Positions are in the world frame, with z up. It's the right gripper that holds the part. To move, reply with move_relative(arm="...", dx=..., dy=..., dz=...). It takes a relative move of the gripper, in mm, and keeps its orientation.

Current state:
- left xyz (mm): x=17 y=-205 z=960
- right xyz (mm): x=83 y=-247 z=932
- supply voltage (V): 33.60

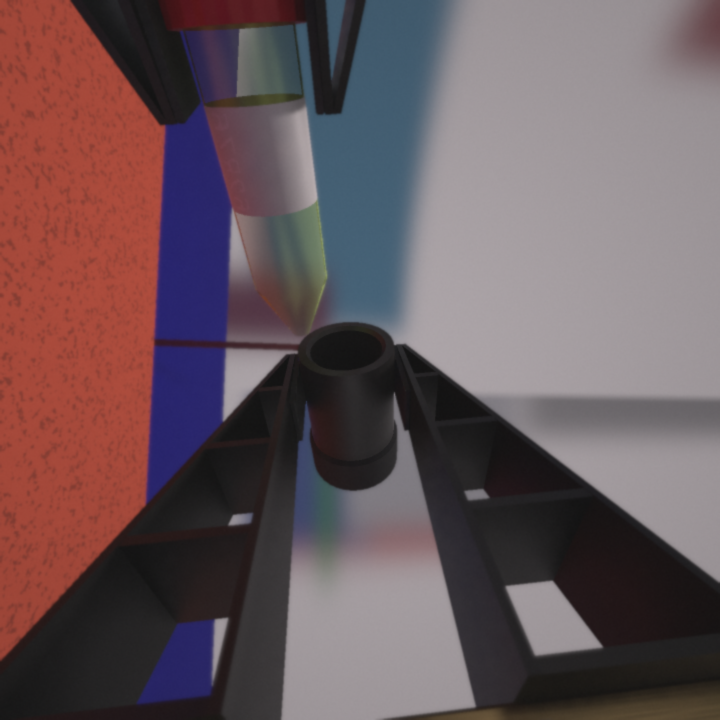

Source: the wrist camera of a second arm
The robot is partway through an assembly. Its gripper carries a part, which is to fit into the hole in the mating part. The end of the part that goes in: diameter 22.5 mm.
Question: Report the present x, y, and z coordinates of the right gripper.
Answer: x=83 y=-247 z=932
